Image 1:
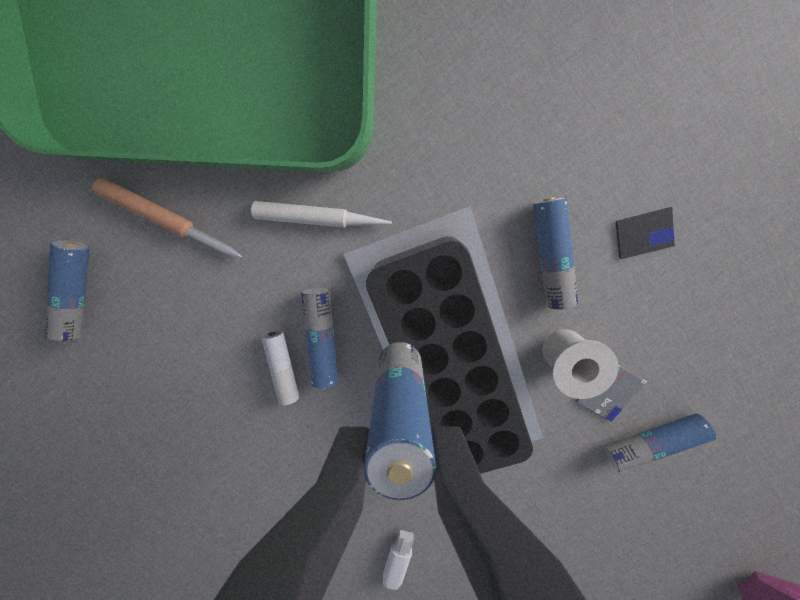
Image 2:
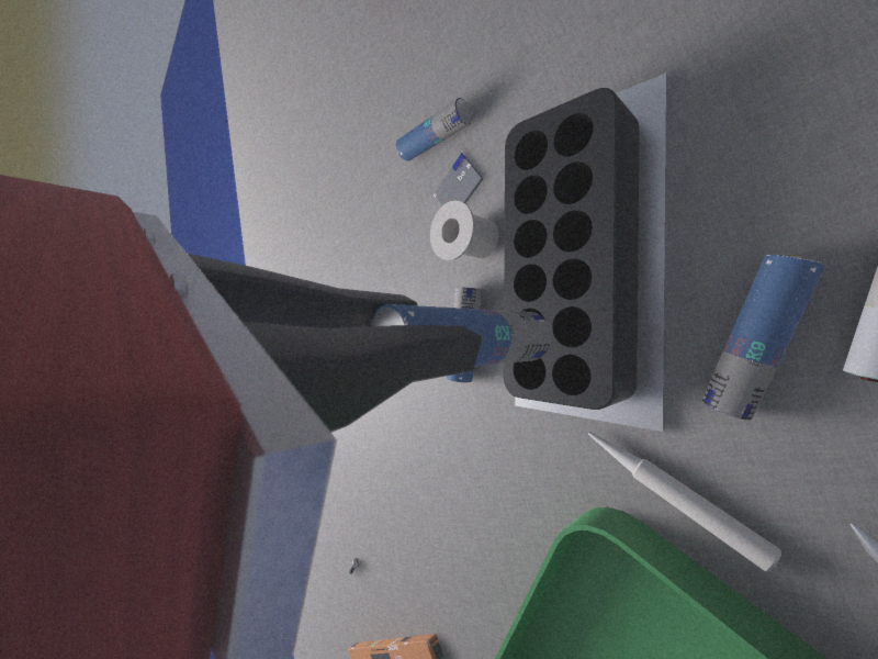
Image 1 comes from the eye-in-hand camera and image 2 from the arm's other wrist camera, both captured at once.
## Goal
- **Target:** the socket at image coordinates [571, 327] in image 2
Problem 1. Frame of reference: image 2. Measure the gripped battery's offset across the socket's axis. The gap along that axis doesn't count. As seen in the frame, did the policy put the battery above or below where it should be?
Below
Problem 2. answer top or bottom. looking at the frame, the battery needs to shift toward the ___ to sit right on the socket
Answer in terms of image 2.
top
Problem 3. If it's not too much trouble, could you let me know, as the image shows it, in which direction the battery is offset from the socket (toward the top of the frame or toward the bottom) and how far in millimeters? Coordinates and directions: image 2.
Toward the bottom of the frame, 4 mm
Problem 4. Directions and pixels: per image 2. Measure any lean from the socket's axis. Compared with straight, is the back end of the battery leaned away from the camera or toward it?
Away from the camera
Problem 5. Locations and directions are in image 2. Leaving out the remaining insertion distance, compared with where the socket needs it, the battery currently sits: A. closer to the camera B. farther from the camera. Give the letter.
A
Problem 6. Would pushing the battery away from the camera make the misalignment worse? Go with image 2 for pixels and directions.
No
